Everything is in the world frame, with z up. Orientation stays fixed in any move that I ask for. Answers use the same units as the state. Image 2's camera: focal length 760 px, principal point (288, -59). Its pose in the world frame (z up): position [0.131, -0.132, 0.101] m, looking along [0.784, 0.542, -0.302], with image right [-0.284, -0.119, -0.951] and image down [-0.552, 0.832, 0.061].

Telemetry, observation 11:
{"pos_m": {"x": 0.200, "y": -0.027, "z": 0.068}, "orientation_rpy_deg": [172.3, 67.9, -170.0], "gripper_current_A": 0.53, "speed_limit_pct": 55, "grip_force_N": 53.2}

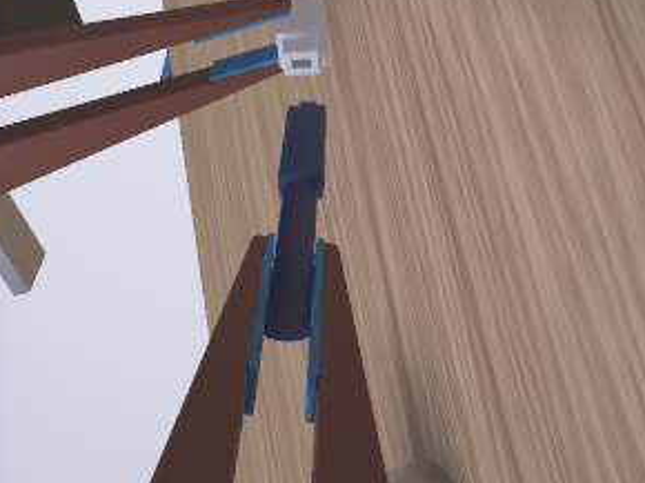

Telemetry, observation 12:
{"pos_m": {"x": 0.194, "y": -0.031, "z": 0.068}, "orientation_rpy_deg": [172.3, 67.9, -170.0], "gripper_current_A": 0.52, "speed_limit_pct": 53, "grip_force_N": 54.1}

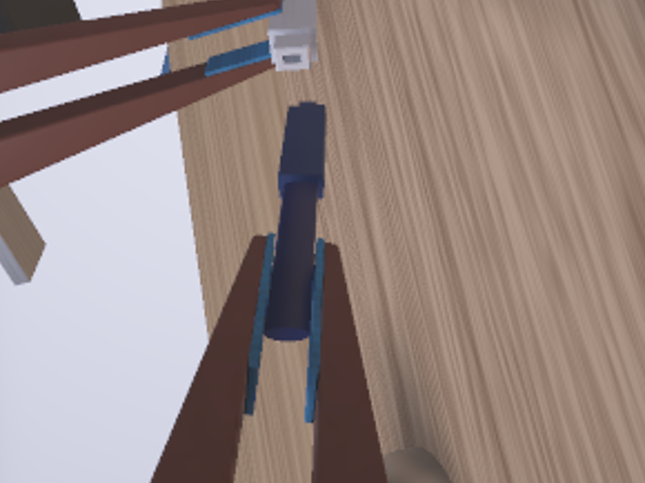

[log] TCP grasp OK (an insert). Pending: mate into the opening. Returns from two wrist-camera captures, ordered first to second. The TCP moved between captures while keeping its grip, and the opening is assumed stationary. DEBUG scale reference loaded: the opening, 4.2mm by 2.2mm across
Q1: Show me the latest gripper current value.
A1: 0.52 A

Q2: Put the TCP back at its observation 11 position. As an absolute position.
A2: {"x": 0.200, "y": -0.027, "z": 0.068}
